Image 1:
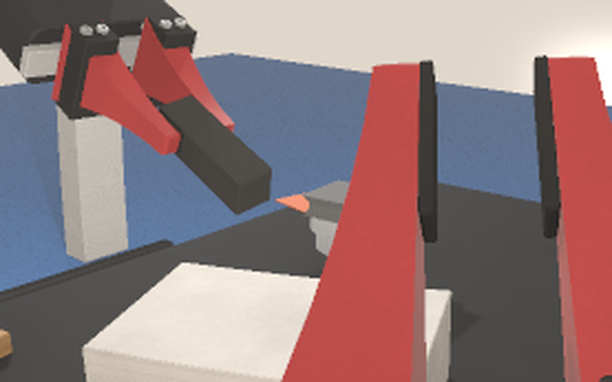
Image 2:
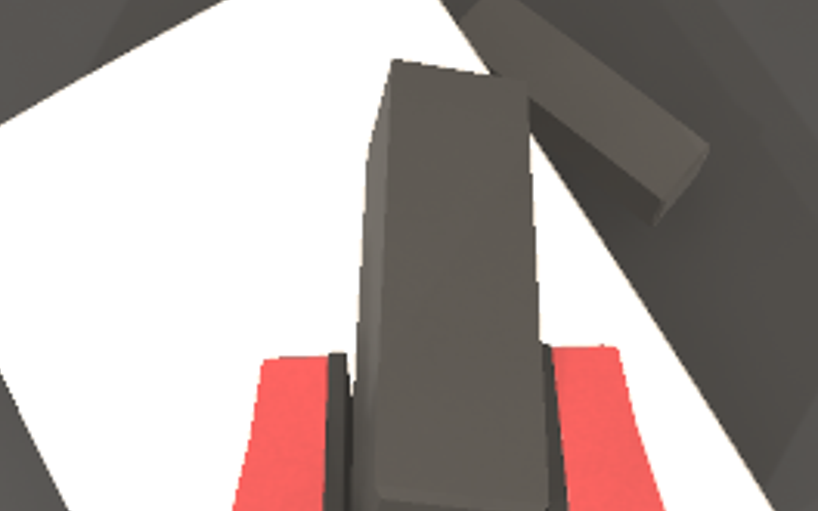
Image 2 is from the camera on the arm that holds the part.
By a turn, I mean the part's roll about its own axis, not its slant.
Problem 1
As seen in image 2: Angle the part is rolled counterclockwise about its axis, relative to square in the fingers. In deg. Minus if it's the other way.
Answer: -14
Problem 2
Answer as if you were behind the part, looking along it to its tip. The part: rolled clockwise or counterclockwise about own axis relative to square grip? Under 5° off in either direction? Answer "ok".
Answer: Clockwise
